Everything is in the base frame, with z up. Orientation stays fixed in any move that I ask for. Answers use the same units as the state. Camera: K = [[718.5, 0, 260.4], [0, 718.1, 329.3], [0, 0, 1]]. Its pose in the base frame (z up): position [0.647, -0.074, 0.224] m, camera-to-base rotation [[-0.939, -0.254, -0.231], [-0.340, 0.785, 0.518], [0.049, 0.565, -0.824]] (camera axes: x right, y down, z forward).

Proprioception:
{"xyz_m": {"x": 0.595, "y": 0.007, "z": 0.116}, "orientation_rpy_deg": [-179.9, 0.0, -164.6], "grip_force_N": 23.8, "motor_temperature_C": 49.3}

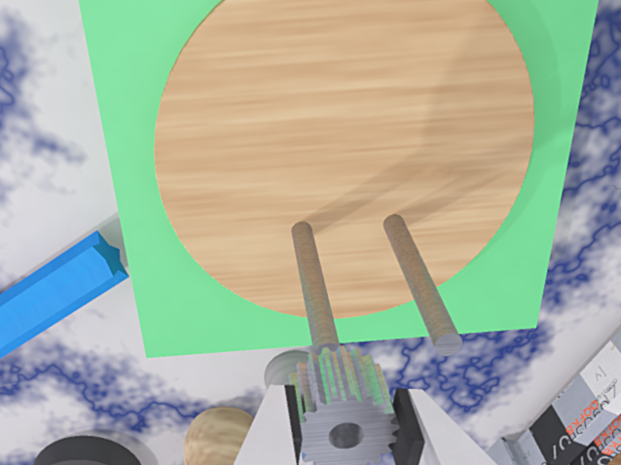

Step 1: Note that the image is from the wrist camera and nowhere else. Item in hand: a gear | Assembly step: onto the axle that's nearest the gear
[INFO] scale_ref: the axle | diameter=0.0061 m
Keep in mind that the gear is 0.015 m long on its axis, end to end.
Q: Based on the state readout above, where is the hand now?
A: {"x": 0.595, "y": 0.007, "z": 0.116}

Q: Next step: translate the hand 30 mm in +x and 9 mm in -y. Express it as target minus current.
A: {"x": 0.030, "y": -0.009, "z": 0.000}
